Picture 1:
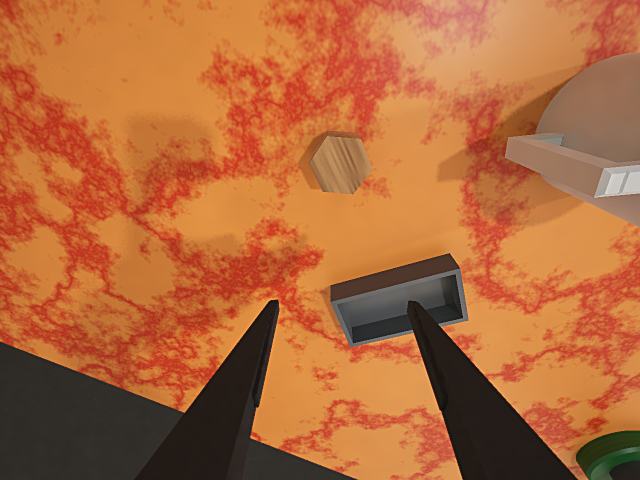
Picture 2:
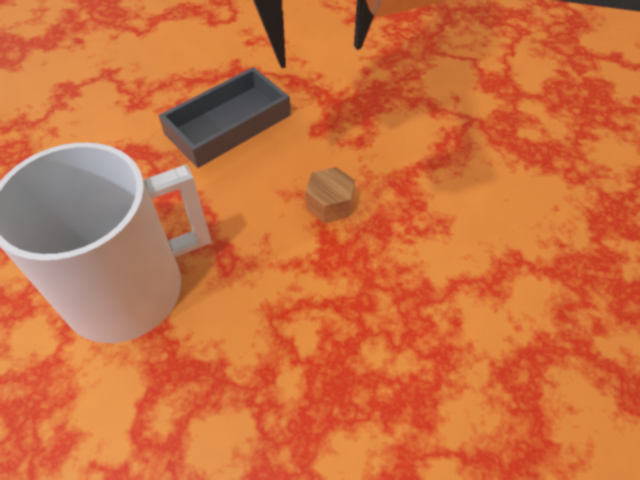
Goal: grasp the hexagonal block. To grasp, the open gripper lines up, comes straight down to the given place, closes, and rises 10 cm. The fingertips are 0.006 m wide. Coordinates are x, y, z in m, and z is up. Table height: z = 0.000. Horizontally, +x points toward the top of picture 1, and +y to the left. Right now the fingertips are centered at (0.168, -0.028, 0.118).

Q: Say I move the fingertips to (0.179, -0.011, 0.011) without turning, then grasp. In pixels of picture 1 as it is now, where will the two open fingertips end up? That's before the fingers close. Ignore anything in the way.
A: (276, 187) and (347, 187)

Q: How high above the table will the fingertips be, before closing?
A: 0.011 m

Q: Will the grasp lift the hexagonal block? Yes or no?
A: No
